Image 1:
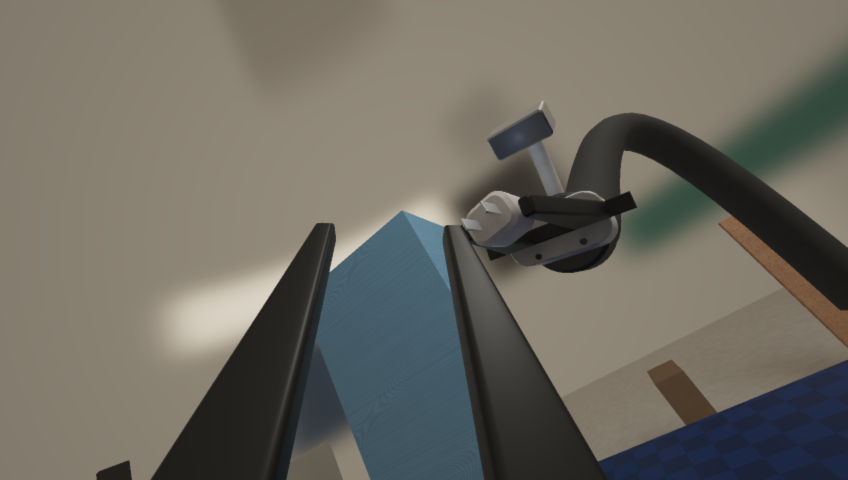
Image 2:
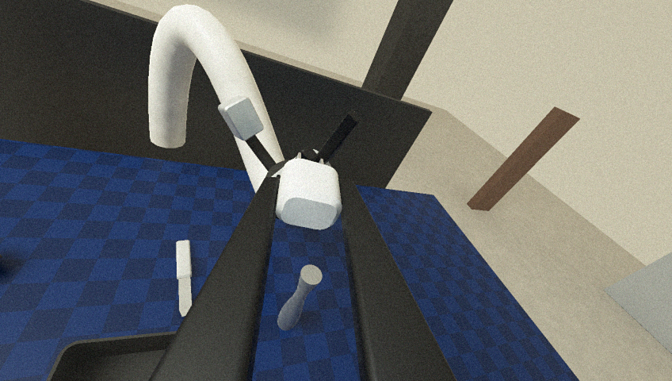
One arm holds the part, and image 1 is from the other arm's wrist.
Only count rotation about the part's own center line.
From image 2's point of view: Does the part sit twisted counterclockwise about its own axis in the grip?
no
